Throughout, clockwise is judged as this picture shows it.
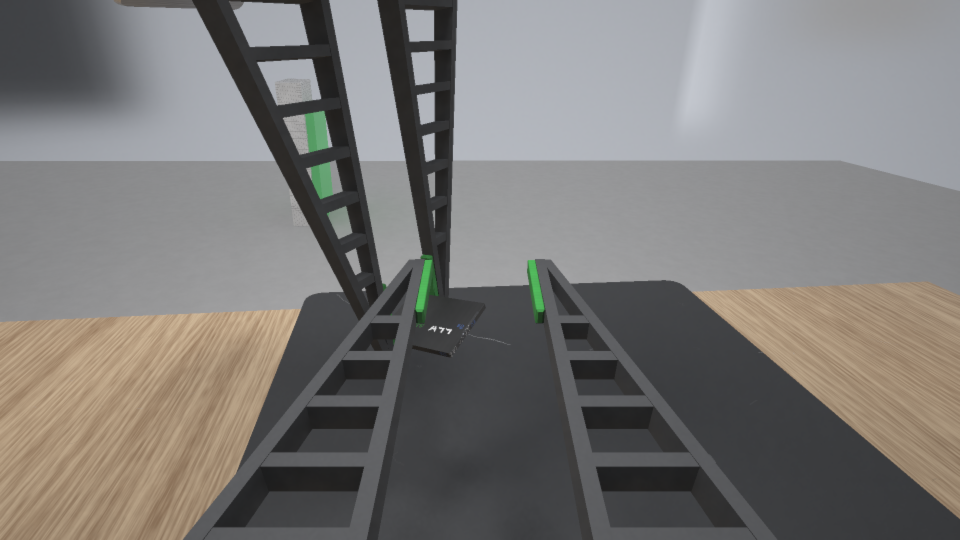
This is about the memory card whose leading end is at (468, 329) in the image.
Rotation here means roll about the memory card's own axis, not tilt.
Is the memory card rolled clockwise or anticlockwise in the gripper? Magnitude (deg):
15° anticlockwise
